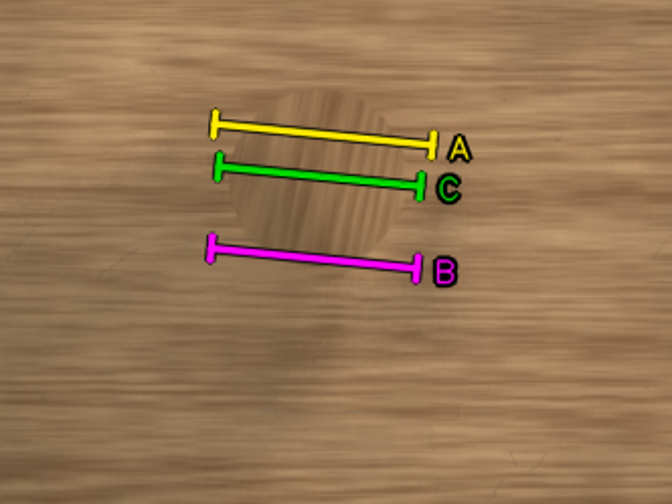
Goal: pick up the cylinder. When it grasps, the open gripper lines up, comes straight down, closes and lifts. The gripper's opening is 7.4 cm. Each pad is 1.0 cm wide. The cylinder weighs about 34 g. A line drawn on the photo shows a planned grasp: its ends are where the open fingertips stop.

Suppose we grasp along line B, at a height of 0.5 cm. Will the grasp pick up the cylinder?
No
